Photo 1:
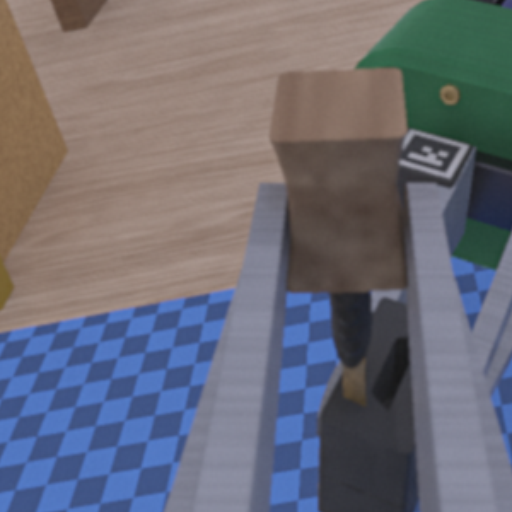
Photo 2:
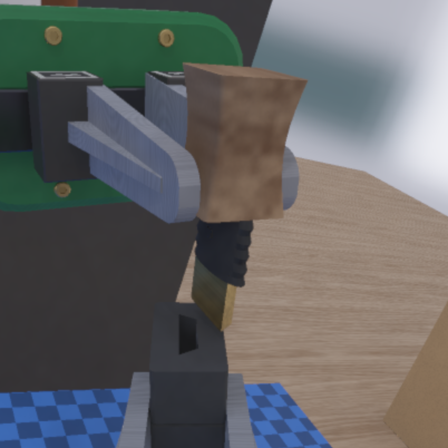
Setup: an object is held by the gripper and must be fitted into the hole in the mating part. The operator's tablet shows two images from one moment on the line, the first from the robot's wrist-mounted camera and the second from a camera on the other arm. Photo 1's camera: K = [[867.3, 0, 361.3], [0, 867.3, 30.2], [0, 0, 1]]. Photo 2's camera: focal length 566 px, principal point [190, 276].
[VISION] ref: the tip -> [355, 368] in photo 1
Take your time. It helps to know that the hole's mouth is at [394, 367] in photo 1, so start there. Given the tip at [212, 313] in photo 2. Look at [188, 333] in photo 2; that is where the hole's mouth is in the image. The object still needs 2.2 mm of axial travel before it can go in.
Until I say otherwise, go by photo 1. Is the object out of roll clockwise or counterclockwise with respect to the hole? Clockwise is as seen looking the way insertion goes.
Counterclockwise

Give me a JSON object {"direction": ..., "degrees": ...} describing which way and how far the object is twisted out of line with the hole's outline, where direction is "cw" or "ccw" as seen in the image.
{"direction": "ccw", "degrees": 23}

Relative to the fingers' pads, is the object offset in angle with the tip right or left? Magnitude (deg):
Right, 3 deg

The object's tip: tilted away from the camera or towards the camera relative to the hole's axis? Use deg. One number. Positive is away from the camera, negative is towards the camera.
-1

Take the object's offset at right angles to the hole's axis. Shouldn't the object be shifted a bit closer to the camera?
No

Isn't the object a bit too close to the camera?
Yes

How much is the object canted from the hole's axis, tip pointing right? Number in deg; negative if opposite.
5

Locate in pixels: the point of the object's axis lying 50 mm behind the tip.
[338, 102]

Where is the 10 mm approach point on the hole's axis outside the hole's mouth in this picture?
[398, 324]

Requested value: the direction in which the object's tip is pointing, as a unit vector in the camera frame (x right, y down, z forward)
[0.04, 0.89, 0.46]

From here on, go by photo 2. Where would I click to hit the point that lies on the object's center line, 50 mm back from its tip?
[243, 71]

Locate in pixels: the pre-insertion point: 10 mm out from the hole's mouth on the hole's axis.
[188, 291]

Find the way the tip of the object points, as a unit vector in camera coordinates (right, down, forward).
[-0.10, 0.90, 0.42]

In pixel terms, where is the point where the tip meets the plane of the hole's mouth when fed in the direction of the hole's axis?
[211, 322]

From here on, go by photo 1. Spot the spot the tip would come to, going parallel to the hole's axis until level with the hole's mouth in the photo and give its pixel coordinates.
[354, 378]
